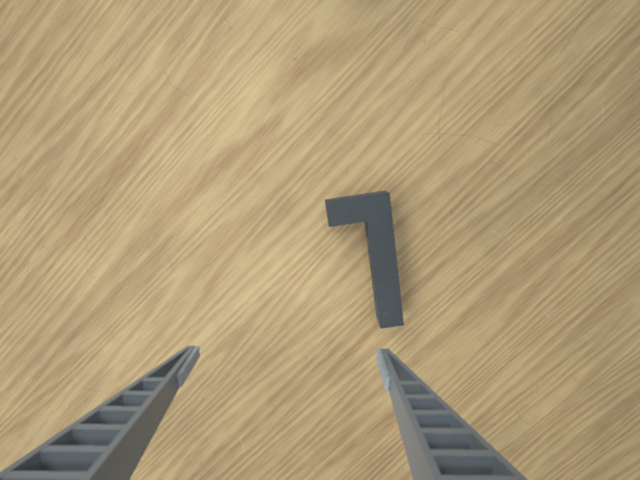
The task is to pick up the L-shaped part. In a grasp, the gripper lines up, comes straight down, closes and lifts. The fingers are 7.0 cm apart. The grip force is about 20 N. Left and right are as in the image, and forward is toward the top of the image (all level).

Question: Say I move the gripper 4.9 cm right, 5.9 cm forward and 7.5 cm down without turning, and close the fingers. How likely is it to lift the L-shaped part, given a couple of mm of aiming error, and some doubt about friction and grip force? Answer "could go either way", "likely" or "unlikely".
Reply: unlikely
